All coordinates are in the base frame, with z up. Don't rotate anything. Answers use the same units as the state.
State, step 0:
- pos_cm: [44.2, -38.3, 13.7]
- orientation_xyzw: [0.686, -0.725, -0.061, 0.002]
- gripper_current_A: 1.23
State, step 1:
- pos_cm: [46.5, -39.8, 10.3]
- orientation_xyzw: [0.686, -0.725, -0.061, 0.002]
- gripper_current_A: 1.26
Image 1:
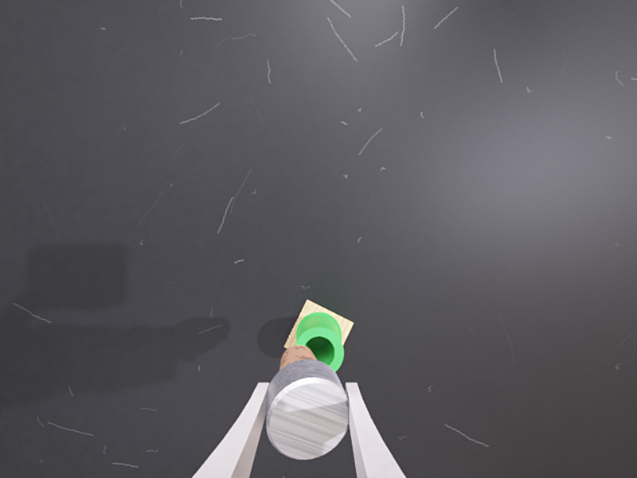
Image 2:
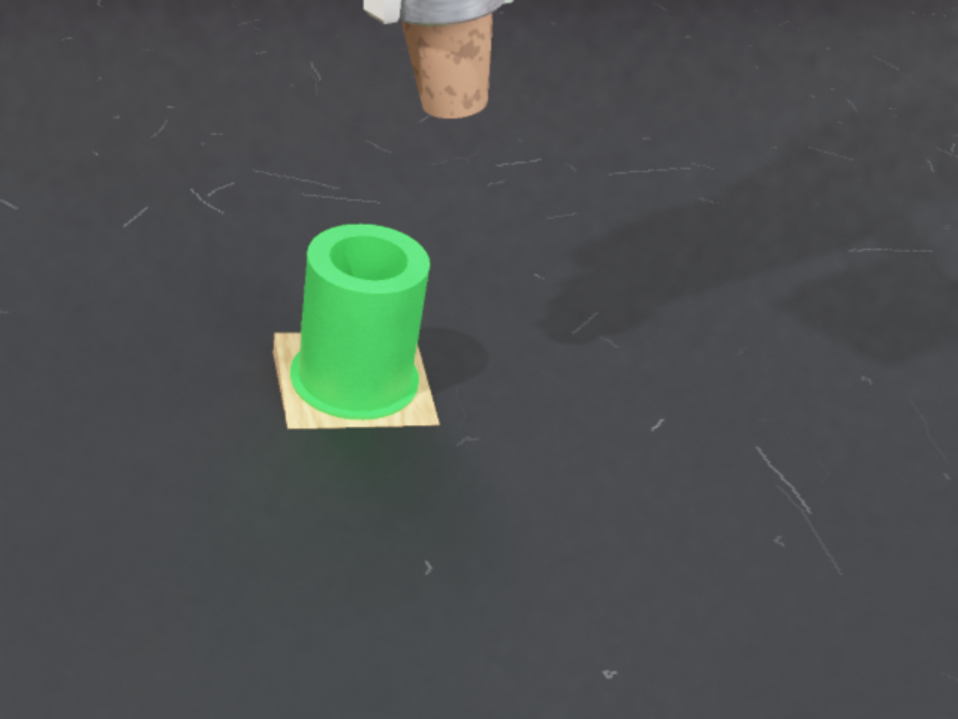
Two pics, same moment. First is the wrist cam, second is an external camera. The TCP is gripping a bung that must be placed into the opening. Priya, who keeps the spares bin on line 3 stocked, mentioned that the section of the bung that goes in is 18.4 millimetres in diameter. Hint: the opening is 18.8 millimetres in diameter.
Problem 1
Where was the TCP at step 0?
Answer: [44.2, -38.3, 13.7]
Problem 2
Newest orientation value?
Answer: [0.686, -0.725, -0.061, 0.002]
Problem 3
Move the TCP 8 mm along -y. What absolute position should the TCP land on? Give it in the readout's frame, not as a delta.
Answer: [46.5, -40.6, 10.3]
